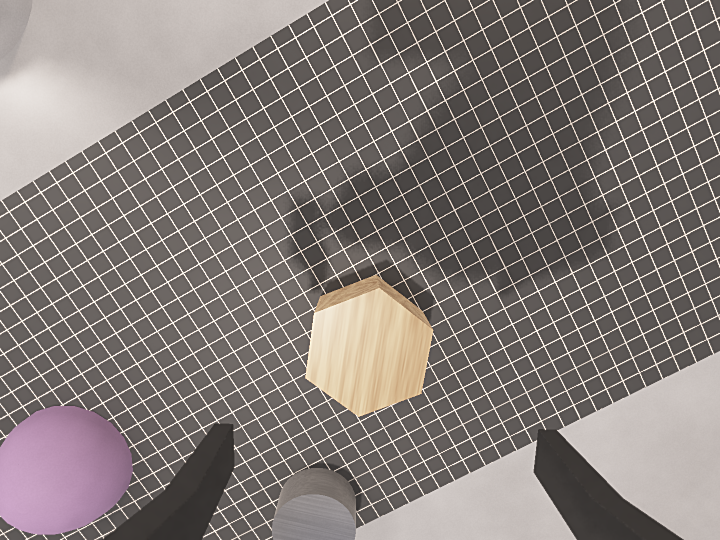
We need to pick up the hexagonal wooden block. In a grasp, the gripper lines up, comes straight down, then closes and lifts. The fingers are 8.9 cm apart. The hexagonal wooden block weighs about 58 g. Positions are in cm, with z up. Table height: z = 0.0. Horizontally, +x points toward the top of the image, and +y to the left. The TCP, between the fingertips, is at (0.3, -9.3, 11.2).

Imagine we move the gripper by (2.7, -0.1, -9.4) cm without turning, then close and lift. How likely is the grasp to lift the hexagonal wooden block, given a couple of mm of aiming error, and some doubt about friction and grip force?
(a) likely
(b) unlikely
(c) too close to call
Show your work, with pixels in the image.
Open fingertips: (287, 286) and (462, 290)
Their height above the table: 1.9 cm
Way in: clear.
The fingers overlap it by 1.5 cm from their tips.
They meet a corner or a slope.
That's too steep for friction to hold.
Answer: b

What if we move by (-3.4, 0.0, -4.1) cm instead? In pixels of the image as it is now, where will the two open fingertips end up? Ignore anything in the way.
(268, 461) and (486, 465)

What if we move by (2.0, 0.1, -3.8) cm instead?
(257, 337) and (493, 342)

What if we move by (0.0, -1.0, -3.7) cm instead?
(290, 387) and (520, 391)

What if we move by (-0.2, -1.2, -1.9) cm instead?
(285, 418) and (545, 422)

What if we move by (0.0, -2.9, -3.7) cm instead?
(337, 387) and (568, 392)

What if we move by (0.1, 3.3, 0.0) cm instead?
(121, 442) and (425, 447)
